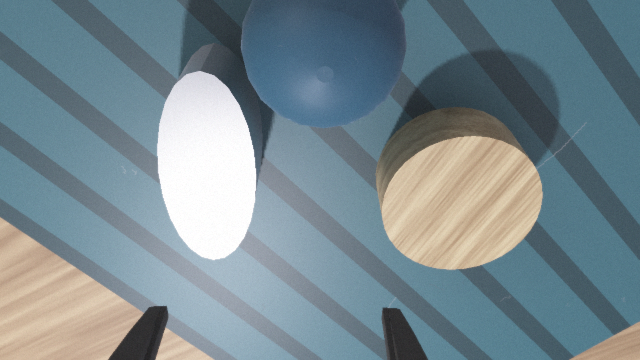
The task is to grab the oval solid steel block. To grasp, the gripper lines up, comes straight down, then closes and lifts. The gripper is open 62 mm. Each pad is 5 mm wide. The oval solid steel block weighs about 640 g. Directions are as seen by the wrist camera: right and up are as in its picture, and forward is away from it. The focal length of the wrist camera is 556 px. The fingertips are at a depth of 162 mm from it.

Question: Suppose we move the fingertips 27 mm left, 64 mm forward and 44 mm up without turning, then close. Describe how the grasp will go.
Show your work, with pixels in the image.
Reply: Open fingertips: [145, 165] and [298, 167]
Their height above the table: 24 mm
Way in: clear.
The fingers overlap it by 9 mm from their tips.
Width at the pads: 37 mm
Once gripped, the pads press on it head-on.
Weight: about 640 g
Center of mass: [213, 154], 1 mm horizontally from the middle of where it's gripped
The pads can hold that.
Answer: It's held firmly, and lifts cleanly.
